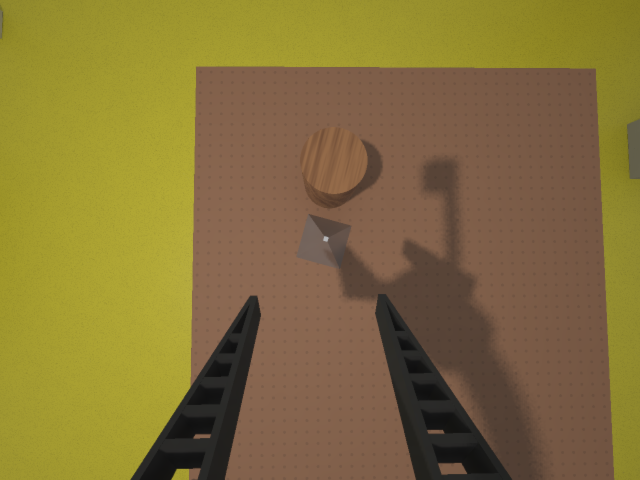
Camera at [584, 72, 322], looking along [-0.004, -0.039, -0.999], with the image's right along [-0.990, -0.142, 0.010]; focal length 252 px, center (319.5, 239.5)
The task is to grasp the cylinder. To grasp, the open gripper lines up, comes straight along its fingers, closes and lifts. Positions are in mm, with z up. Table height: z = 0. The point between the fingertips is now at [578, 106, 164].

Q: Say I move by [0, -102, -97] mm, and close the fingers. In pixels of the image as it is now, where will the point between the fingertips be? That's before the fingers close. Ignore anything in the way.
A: [331, 184]

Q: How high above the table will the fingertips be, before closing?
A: 66 mm

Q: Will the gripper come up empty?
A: No

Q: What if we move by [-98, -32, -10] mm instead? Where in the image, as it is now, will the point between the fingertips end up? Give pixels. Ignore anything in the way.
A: [469, 274]

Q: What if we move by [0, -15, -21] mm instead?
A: [321, 276]

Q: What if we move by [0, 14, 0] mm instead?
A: [314, 327]

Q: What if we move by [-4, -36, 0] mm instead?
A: [332, 248]

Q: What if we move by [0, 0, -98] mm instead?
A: [317, 283]

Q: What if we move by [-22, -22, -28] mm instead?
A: [351, 270]

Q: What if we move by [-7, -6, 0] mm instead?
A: [331, 297]

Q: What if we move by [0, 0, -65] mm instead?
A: [317, 288]
